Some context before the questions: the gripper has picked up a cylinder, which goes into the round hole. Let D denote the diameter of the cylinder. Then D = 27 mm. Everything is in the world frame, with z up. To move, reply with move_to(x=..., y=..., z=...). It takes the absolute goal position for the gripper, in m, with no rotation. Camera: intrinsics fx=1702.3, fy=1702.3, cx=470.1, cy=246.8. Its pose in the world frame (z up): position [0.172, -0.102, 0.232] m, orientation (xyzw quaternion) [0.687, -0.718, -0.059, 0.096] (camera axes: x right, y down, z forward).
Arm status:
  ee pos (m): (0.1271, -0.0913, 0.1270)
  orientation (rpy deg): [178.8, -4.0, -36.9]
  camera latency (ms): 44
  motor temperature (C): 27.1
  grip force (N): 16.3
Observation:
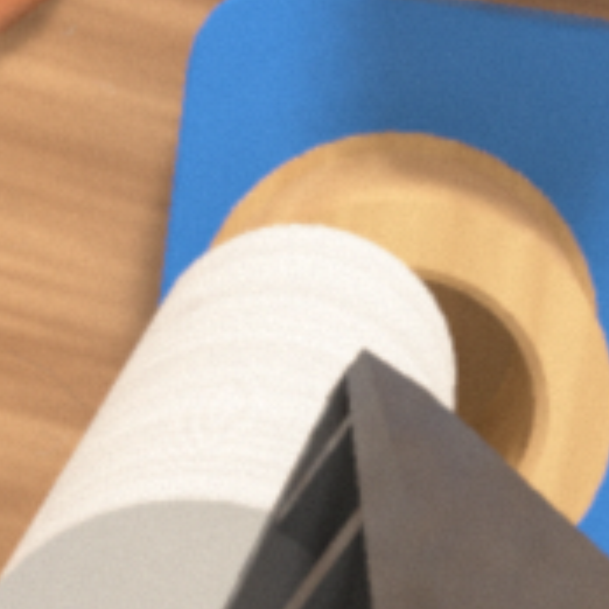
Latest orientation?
[178.8, -4.0, -36.9]
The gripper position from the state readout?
(0.1271, -0.0913, 0.1270)
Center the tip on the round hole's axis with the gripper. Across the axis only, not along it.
move_to(x=0.1164, y=-0.0998, z=0.1270)
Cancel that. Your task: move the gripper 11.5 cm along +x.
move_to(x=0.2421, y=-0.0913, z=0.1270)
